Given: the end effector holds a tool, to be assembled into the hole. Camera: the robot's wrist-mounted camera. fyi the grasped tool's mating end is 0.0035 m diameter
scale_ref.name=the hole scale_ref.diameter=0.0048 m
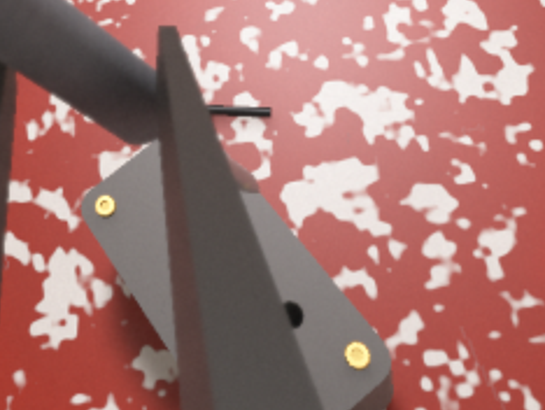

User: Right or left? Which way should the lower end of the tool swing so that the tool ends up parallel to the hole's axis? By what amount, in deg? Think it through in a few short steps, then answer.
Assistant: Lower end at [259, 191]
50 mm back along its center line: [105, 81]
If it were straight, that would be at [210, 57]
The difference has a component of 108.3 px left
At about 7.5 px/mm, that's 108.3 / 7.5 = 14.4 mm
Its rear end leans asin(14.4 / 50) = 17° that way, so its lower end points right
=> left, 17°
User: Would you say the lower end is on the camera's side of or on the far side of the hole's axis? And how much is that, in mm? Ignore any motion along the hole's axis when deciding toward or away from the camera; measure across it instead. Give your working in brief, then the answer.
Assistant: Lower end at [259, 191], hole at [290, 315]
Gap along the axis ≈ 35.5 mm
Pushed straight in, it lands at [281, 253]
Its miss has a component of 61.6 px away from the camera
Scale that way ≈ 5.46 px/mm
Offset = 61.6 / 5.46 = 11.3 mm
=> far side, 11.3 mm
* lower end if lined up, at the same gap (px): [268, 261]
